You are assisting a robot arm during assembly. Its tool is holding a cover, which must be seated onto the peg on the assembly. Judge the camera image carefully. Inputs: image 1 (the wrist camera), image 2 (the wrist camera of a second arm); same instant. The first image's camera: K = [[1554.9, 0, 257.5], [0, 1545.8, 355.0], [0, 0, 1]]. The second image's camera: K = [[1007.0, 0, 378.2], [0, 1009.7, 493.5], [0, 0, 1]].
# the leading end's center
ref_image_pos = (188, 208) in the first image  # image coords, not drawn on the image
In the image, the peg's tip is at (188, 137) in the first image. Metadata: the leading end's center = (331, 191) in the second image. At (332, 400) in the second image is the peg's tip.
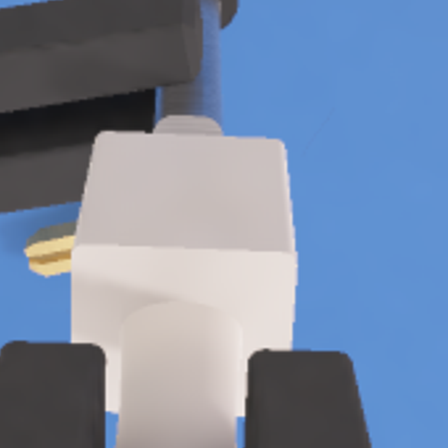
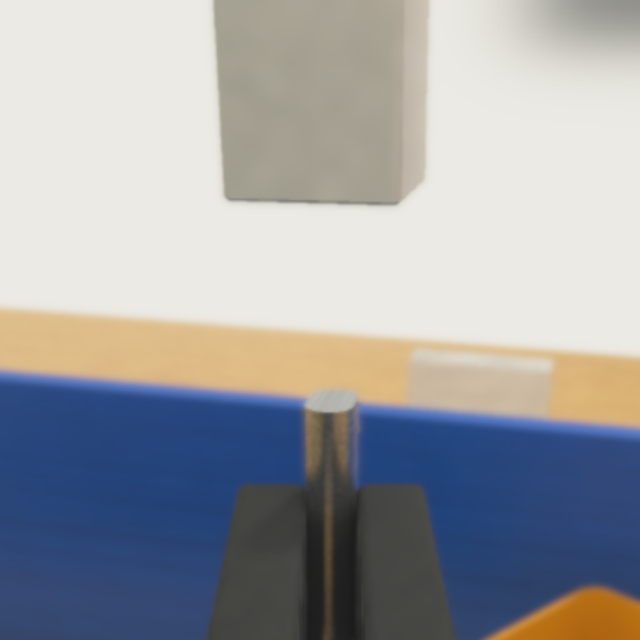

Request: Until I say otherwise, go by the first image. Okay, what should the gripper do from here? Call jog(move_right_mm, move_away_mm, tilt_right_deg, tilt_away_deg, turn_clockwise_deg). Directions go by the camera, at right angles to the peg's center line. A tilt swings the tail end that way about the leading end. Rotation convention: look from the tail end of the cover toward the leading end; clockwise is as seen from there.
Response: jog(-0.2, 0.1, 1, 1, 0)
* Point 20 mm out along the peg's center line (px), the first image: (185, 225)
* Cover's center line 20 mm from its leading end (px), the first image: (182, 315)
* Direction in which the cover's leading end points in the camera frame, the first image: [-0.02, -0.47, 0.88]
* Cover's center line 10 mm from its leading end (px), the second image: (329, 50)
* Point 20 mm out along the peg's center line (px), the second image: (332, 149)
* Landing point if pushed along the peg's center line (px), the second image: (330, 399)
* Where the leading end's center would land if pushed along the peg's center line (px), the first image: (189, 135)
